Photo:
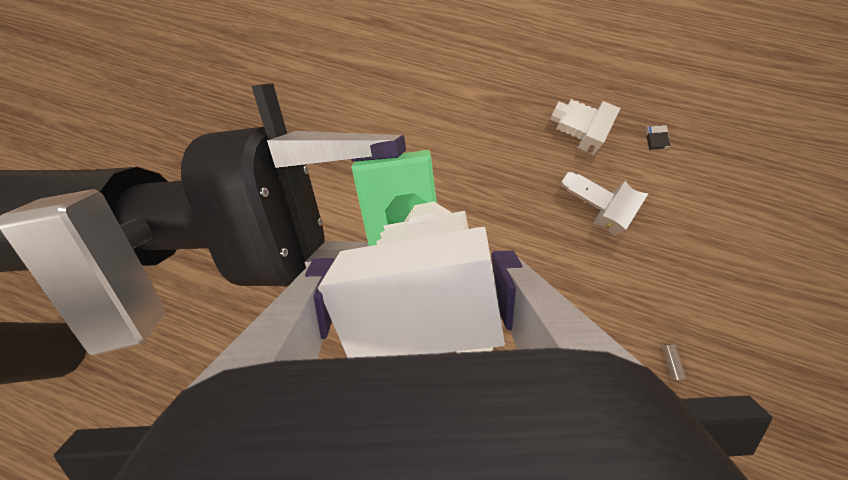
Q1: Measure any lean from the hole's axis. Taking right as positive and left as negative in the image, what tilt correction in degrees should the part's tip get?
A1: -8°
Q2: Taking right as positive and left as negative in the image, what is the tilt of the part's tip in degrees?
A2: 8°
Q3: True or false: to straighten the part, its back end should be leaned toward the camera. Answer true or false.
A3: true
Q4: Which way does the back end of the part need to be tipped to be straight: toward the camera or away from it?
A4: The back end needs to be tipped toward the camera.
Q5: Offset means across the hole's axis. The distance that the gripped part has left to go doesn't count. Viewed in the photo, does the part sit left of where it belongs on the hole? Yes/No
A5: No
